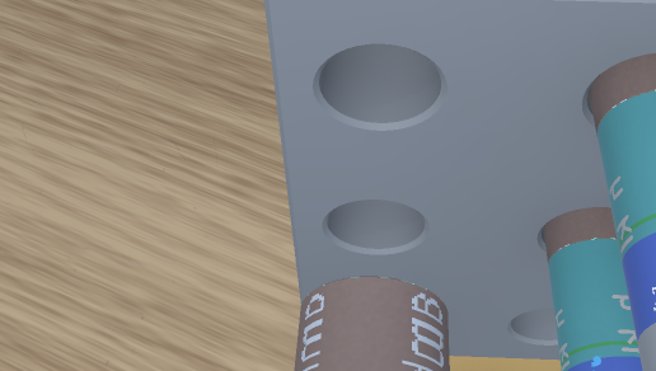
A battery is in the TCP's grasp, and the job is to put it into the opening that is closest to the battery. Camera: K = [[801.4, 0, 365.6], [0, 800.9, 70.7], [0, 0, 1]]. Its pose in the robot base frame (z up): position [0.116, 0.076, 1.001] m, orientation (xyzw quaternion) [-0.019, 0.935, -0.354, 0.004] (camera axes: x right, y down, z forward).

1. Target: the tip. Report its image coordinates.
[374, 311]
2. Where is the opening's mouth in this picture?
[379, 89]
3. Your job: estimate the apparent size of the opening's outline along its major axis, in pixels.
123 px
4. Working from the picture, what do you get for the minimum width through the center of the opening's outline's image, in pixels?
79 px
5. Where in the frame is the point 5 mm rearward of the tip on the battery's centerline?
[372, 350]
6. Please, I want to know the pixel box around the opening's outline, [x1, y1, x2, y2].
[318, 48, 441, 127]
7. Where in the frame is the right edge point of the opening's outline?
[441, 91]
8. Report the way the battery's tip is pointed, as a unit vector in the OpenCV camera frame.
[0.04, -0.72, 0.69]
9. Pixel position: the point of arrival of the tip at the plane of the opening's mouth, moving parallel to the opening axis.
[380, 80]
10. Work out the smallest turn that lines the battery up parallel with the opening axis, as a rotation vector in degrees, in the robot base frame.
[-2, 0, 0]
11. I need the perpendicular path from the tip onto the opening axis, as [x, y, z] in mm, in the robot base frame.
[0.1, 0.0, -2.3]
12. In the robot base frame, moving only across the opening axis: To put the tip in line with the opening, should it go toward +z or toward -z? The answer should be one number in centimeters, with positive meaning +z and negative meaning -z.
-0.23
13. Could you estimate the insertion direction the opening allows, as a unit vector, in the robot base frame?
[0.00, -1.00, 0.00]
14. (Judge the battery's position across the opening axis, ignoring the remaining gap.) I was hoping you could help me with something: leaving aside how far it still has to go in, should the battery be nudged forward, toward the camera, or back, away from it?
back
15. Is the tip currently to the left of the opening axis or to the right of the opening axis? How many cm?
right, 0.01 cm
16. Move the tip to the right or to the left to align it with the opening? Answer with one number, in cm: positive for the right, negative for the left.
-0.01
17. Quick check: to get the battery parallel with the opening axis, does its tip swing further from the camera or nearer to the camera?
nearer
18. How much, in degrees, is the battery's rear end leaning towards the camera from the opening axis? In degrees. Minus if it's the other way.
2
